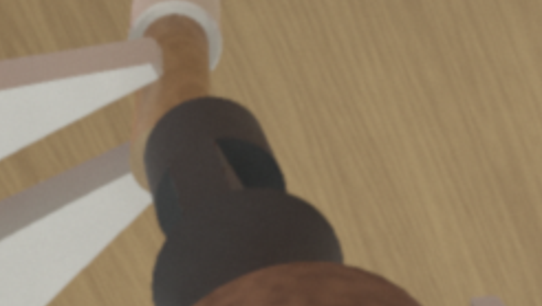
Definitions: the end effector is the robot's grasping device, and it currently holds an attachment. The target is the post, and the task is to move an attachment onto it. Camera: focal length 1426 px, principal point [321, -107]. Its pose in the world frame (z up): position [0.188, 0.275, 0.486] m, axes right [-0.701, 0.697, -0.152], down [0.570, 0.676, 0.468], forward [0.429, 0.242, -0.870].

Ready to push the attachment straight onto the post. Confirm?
No. Tilt the attachment's back end 8° to the left, pivoting on its leading end. Move the attachment 4.8 mm to the left and 2.6 mm further from the camera. Then push it straight on.
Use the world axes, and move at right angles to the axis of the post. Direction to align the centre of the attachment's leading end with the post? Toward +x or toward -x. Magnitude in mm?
+x, 4.9 mm
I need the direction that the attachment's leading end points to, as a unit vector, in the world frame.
[0.42, -0.09, -0.90]
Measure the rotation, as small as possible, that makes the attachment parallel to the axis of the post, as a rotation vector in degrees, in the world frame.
[5, 6, 2]
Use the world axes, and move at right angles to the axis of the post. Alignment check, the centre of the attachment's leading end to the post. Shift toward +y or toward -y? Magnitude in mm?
-y, 1.7 mm
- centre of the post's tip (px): [171, 160]
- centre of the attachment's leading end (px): [205, 153]
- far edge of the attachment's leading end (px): [205, 210]
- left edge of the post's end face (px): [129, 161]
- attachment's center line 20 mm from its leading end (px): [228, 218]
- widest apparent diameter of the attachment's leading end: 126 px
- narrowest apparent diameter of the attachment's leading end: 113 px
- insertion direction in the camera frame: [-0.09, -0.26, 0.96]
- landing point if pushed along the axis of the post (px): [205, 143]
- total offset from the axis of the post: 5.5 mm
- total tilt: 8°
